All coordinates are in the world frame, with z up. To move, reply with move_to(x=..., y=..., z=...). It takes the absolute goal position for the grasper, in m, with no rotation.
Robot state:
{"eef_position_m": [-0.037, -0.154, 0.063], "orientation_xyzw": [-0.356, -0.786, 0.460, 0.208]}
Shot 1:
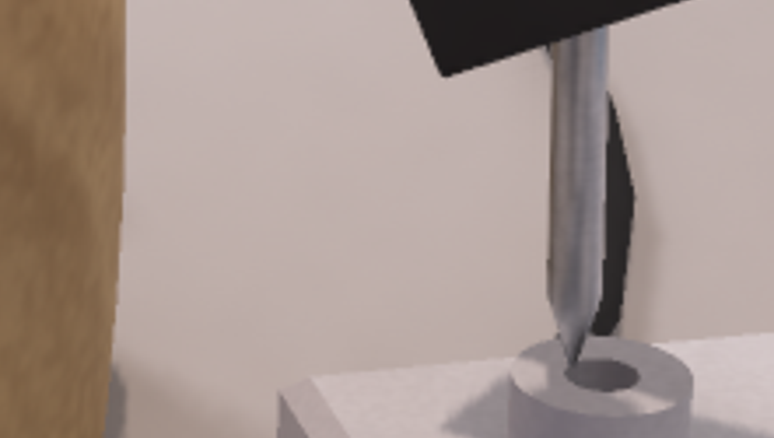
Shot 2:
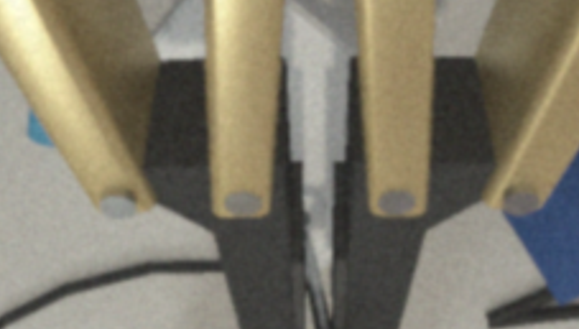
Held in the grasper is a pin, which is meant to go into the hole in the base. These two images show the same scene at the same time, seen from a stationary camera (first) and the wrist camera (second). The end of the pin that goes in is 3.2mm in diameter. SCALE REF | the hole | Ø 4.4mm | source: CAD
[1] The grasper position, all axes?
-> [-0.037, -0.154, 0.063]

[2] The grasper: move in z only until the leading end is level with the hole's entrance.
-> move_to(x=-0.037, y=-0.154, z=0.063)
